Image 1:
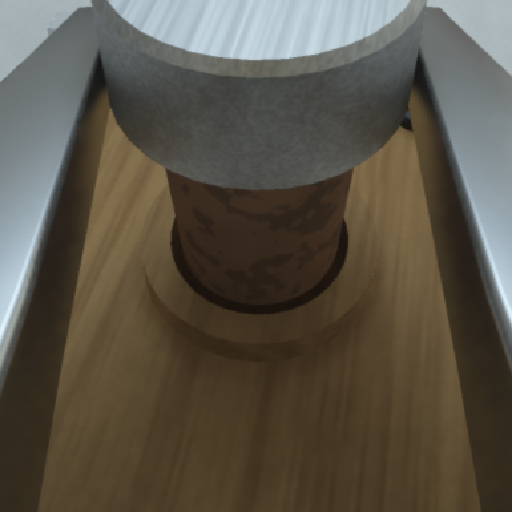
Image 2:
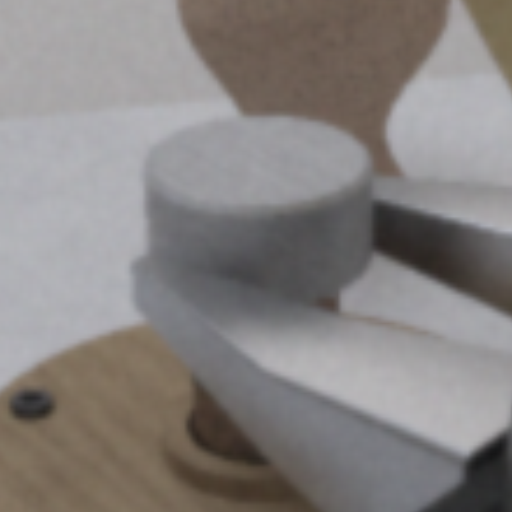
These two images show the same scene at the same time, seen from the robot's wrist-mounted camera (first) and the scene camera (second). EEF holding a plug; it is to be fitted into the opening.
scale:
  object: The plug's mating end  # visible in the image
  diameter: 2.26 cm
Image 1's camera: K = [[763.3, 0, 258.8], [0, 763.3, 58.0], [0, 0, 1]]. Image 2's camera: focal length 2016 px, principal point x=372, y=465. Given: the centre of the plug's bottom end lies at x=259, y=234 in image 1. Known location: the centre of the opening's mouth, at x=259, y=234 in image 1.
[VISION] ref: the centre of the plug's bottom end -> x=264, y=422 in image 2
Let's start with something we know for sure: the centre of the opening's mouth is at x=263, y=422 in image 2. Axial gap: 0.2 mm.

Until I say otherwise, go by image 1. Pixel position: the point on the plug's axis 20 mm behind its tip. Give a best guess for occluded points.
x=259, y=126
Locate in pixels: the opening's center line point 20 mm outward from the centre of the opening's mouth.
x=259, y=125
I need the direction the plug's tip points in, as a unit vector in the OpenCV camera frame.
[0.00, 0.76, 0.65]
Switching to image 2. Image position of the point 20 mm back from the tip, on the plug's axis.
x=261, y=303
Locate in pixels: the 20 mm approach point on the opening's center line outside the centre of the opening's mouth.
x=260, y=304
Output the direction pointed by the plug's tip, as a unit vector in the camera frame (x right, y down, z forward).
[-0.01, 0.84, 0.55]
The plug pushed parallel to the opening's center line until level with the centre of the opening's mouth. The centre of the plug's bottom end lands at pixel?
x=264, y=423
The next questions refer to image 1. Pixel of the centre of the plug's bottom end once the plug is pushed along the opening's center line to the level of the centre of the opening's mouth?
x=259, y=235
